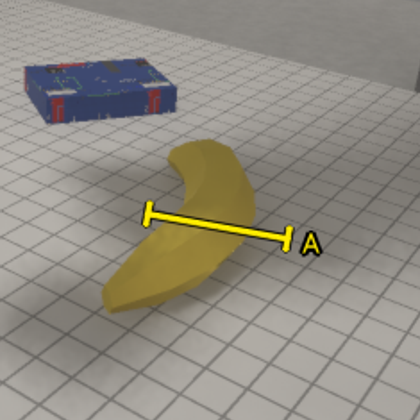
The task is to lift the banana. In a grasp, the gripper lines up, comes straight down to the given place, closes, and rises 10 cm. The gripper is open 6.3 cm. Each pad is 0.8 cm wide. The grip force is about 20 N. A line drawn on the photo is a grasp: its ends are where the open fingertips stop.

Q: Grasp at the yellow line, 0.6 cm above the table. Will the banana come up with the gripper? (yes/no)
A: yes
